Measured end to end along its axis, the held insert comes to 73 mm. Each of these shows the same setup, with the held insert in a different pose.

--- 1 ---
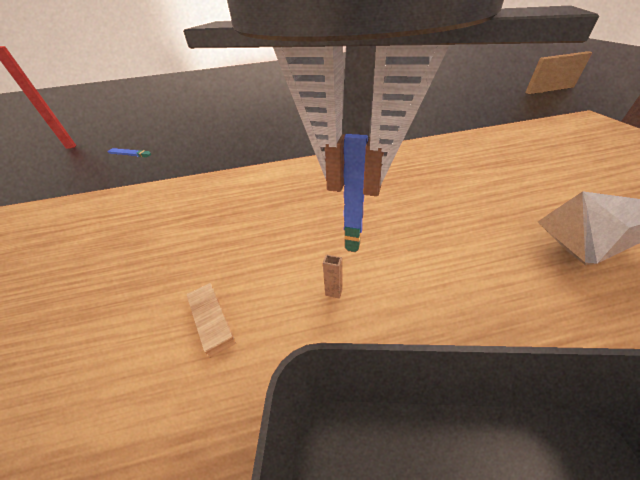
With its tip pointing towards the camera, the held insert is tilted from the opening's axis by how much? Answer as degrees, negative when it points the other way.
0

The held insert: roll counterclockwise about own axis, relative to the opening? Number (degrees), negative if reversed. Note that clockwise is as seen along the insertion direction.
0

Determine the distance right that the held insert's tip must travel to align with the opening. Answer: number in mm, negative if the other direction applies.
-12.9
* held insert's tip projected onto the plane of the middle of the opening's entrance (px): [351, 263]
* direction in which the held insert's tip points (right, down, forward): [0.06, 0.71, 0.70]

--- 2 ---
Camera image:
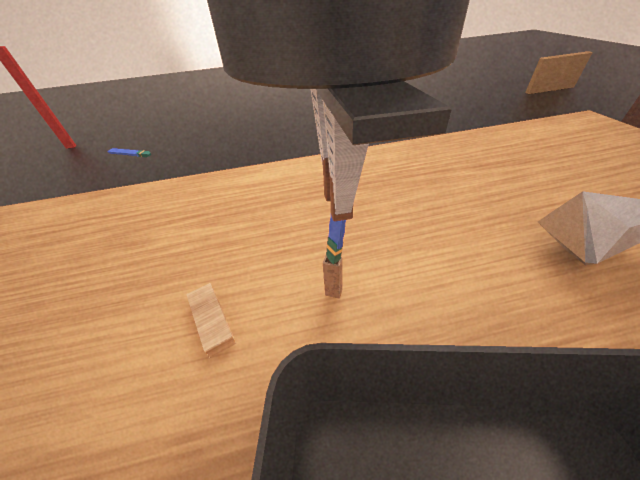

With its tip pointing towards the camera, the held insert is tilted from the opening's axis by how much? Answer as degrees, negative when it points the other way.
-1

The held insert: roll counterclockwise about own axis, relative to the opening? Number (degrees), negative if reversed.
-37

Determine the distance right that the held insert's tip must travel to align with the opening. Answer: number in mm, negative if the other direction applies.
-0.3
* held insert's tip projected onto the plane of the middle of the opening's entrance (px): [332, 261]
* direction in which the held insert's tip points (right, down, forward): [-0.05, 0.70, 0.71]

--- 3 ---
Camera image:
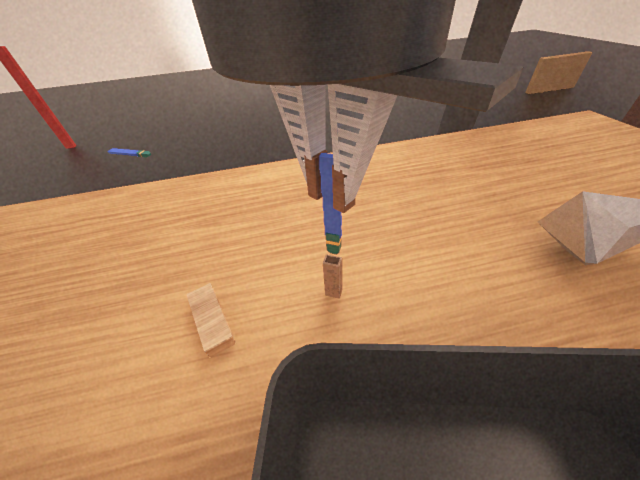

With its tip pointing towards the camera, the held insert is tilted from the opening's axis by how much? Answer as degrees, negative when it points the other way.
-4

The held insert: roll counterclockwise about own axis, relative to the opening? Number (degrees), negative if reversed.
-1

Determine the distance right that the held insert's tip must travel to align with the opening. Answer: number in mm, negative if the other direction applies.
-1.3
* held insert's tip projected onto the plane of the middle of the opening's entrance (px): [334, 255]
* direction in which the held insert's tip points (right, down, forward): [0.06, 0.66, 0.75]

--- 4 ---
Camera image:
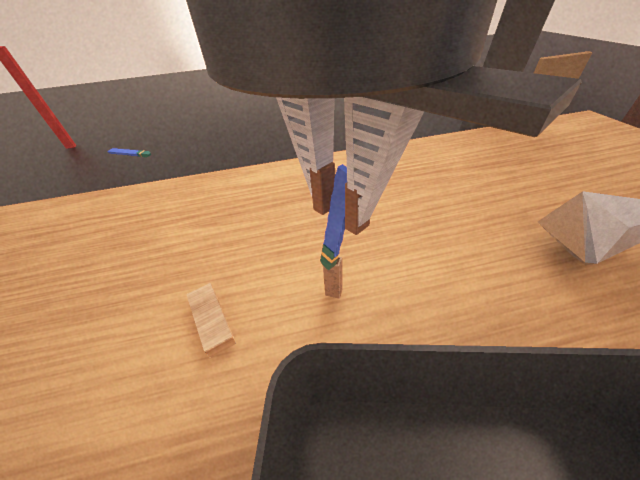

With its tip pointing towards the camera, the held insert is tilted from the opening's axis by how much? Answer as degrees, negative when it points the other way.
-6

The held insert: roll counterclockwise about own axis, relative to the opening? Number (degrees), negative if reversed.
-29

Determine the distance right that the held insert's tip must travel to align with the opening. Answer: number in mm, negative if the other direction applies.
3.7
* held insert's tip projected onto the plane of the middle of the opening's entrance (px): [327, 271]
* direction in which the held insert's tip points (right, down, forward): [-0.11, 0.64, 0.76]

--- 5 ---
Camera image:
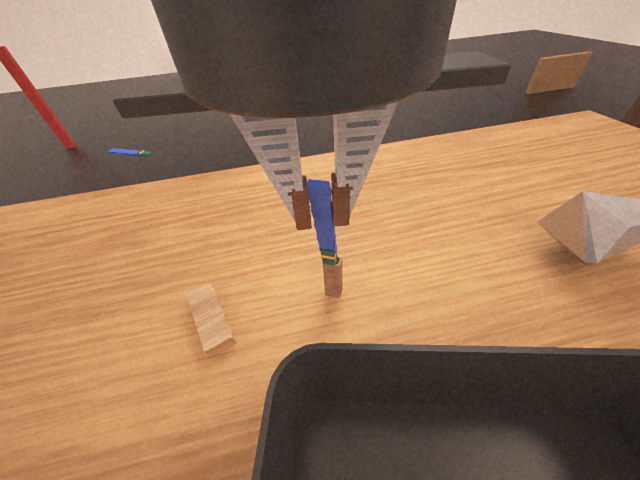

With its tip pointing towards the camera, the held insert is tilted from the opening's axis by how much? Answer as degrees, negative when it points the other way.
-12

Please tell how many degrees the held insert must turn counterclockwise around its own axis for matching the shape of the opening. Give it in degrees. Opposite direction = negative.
-2

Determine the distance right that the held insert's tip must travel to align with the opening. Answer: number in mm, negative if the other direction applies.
1.3
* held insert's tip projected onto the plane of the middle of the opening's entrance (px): [330, 264]
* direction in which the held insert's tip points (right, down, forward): [0.11, 0.55, 0.83]

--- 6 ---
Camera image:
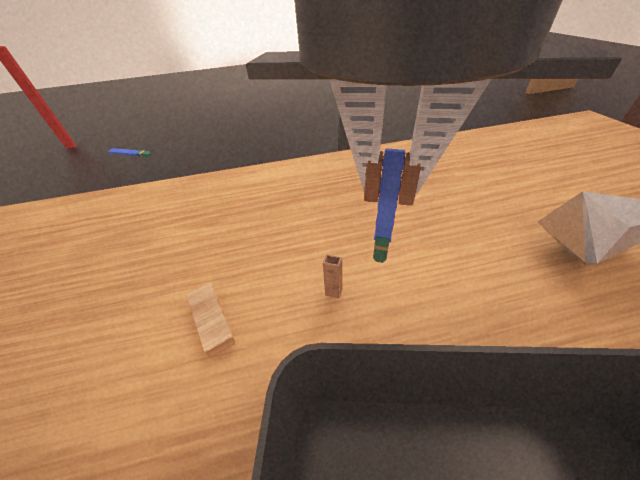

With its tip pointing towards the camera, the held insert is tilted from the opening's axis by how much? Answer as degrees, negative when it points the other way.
8

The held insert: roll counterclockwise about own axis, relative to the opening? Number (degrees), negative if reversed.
0

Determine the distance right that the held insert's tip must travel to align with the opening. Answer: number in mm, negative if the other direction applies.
-31.0
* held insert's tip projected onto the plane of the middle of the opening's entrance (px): [379, 261]
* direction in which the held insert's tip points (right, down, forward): [0.02, 0.80, 0.60]

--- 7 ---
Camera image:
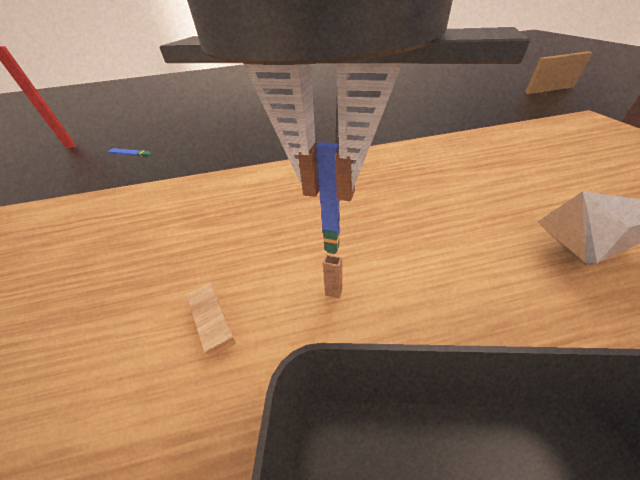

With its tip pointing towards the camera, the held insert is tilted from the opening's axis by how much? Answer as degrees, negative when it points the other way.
0

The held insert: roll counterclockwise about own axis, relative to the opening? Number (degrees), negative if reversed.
0

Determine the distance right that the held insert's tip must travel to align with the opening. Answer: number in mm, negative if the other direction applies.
0.0
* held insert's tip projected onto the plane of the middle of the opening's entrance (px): [332, 260]
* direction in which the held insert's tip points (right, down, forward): [0.06, 0.71, 0.70]

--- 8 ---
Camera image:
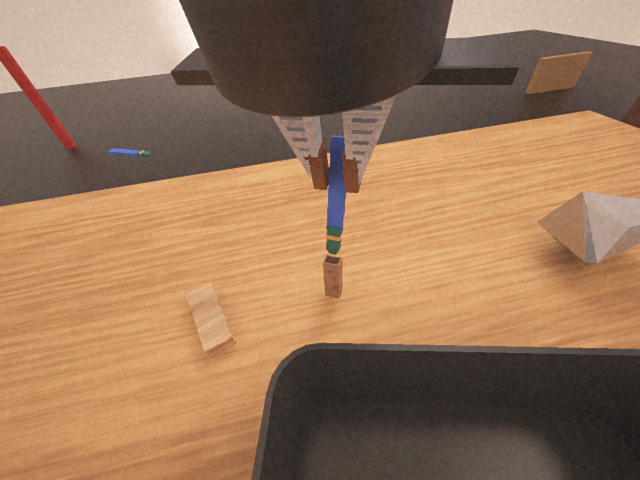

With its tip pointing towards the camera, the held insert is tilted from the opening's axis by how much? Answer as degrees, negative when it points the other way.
15

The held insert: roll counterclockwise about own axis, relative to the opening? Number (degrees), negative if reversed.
-1

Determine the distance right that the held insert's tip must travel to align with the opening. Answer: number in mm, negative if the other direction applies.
-0.6
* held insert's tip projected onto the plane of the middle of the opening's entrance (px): [333, 258]
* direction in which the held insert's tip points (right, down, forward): [-0.03, 0.87, 0.50]
